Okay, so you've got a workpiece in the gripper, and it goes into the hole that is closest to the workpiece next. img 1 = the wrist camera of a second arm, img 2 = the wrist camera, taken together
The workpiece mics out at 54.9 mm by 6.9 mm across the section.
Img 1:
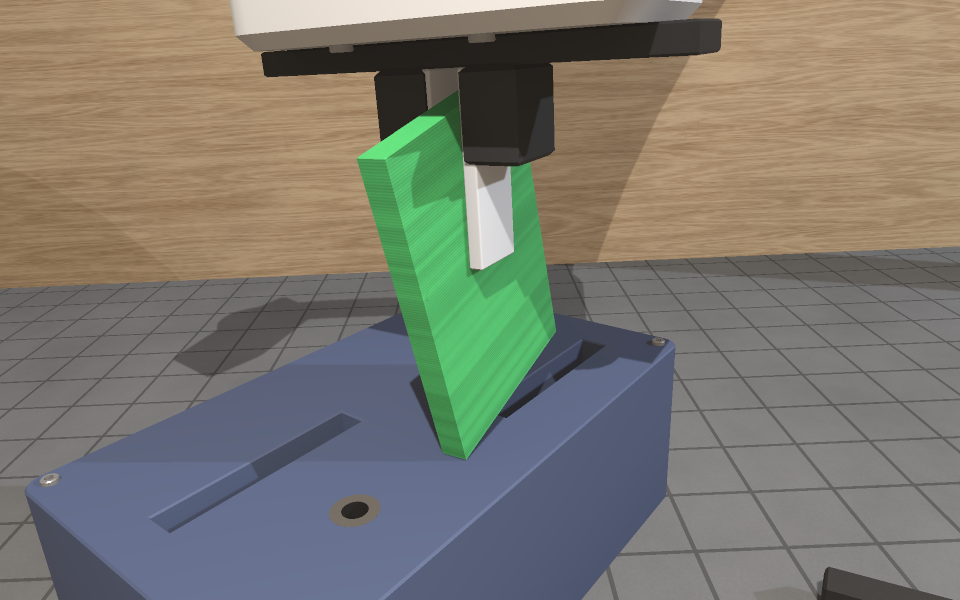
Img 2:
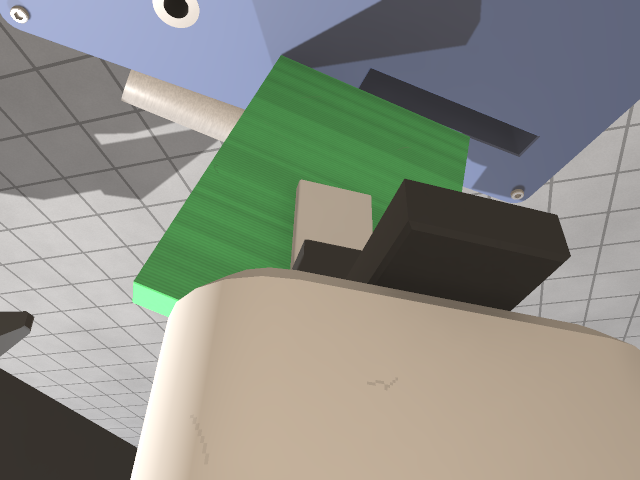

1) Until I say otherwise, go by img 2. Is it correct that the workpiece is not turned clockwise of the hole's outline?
Yes
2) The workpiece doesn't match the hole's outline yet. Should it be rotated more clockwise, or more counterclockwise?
It should be rotated more clockwise.
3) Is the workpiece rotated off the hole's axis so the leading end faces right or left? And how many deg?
Right, 12°
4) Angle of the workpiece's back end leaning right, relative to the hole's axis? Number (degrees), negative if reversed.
-12
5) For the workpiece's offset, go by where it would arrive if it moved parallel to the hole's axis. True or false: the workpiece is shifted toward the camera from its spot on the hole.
True
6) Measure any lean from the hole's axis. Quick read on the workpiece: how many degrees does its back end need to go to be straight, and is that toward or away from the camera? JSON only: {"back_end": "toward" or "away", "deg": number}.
{"back_end": "away", "deg": 8}
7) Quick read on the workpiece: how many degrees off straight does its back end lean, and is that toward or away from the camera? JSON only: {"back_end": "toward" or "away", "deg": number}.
{"back_end": "toward", "deg": 8}
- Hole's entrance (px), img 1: (548, 374)
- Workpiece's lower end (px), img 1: (504, 387)
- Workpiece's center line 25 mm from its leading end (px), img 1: (488, 312)
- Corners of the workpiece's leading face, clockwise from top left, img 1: (535, 328), (556, 331), (466, 460), (443, 453)
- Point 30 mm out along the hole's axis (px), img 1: (547, 281)
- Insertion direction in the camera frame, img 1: [0.04, 0.94, 0.34]
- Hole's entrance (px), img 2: (450, 115)
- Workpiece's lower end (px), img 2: (371, 105)
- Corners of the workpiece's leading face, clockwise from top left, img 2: (281, 54), (470, 136), (457, 154), (275, 76)
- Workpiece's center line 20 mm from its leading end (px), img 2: (355, 150)
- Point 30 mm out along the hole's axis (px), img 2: (463, 191)
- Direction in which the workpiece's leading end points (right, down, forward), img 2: [0.27, -0.71, 0.65]
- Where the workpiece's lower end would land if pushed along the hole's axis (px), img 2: (371, 89)
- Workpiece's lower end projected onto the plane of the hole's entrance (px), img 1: (505, 409)
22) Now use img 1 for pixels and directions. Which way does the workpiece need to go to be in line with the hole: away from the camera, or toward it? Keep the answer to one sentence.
It needs to go away from the camera.
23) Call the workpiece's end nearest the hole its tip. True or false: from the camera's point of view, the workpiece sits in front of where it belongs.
True
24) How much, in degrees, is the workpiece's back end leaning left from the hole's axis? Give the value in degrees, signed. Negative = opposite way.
8
